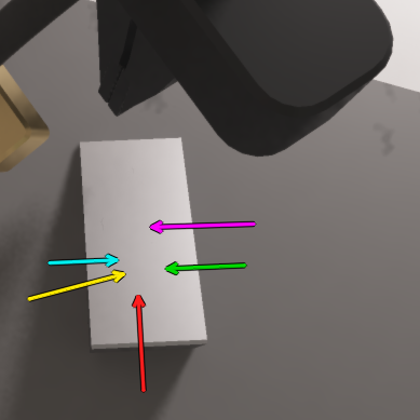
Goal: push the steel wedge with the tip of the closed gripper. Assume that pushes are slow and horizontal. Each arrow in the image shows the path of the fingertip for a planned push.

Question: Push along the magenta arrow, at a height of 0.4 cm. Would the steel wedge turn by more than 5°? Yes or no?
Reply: Yes
